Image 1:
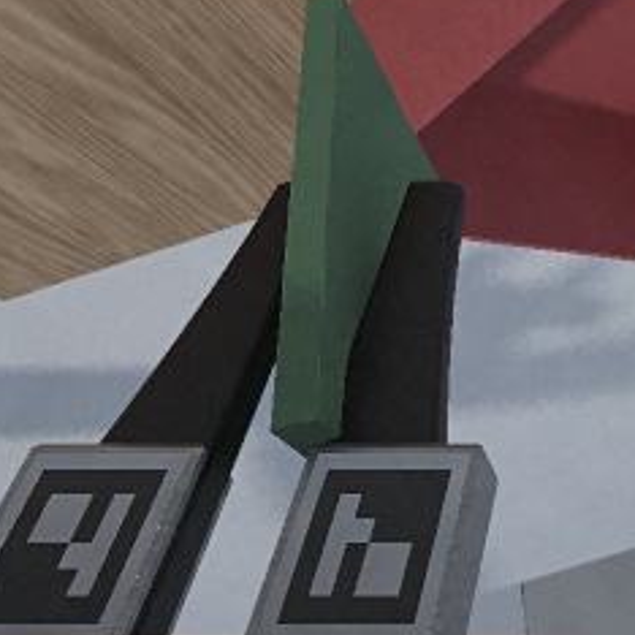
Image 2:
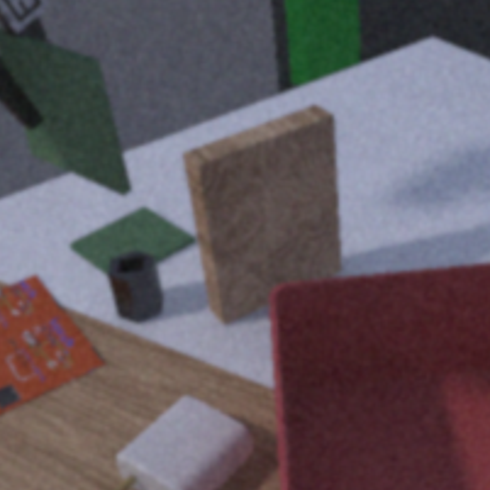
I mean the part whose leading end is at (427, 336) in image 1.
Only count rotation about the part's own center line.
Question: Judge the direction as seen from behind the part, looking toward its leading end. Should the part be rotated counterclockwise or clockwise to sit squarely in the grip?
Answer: clockwise
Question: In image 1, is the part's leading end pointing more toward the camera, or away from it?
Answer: away
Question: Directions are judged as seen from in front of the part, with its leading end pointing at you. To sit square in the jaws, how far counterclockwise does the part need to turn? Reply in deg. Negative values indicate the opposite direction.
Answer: 15
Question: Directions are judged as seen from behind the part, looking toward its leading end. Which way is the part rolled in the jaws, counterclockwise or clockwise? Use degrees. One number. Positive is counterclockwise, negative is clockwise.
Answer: 15
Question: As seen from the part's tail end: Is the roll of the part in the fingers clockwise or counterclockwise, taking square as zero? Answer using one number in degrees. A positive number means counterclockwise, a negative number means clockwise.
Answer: 15
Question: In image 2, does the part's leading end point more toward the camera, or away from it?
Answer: toward
